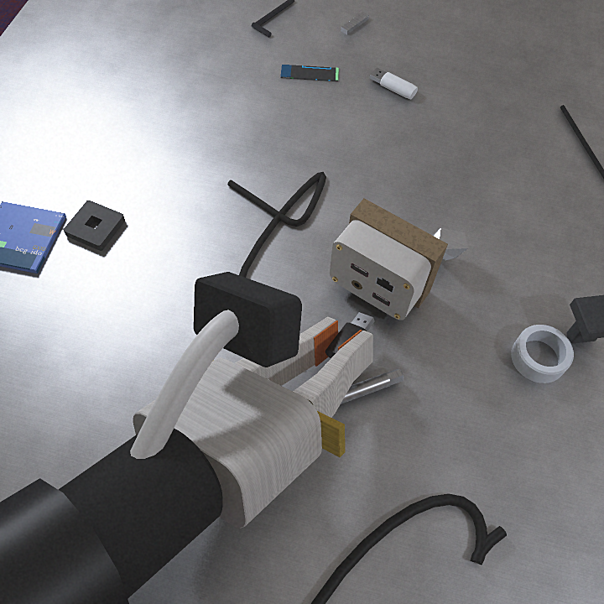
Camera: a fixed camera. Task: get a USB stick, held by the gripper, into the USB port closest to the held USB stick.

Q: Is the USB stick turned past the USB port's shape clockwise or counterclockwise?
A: counterclockwise
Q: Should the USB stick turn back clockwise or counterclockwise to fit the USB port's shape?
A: clockwise
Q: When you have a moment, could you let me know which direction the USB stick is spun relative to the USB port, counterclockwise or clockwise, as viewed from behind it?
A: Counterclockwise
